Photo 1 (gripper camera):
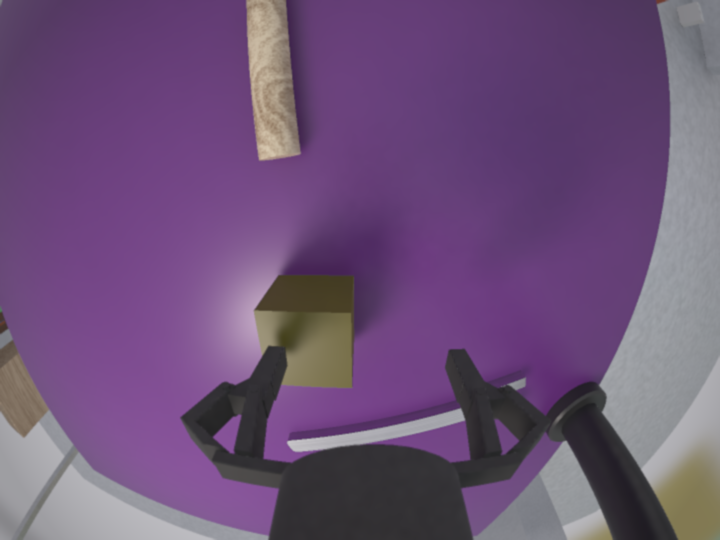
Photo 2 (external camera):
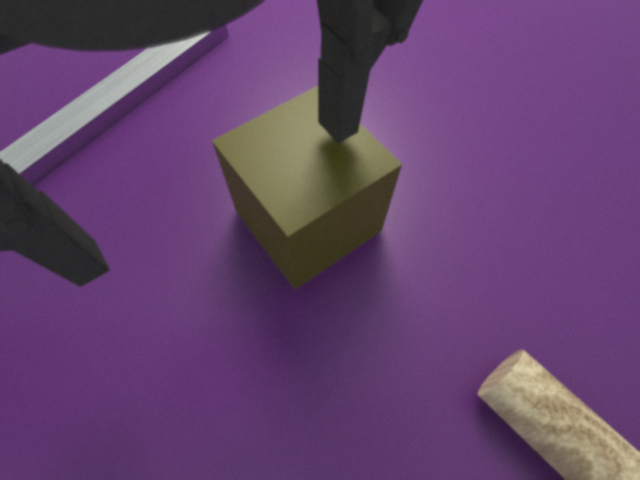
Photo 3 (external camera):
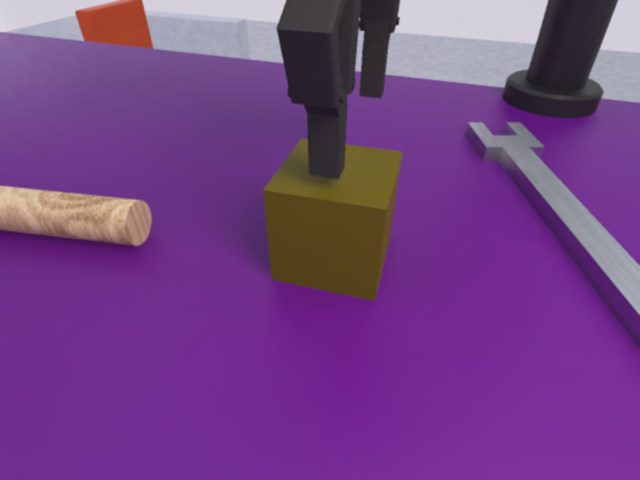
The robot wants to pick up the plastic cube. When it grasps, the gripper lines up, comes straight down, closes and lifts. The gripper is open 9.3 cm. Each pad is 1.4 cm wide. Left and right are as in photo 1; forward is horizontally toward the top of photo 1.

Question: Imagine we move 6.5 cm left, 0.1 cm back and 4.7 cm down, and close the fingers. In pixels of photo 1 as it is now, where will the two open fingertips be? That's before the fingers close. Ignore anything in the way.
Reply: (220, 315) and (339, 321)

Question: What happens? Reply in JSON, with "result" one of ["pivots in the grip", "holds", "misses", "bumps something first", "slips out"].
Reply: {"result": "bumps something first"}
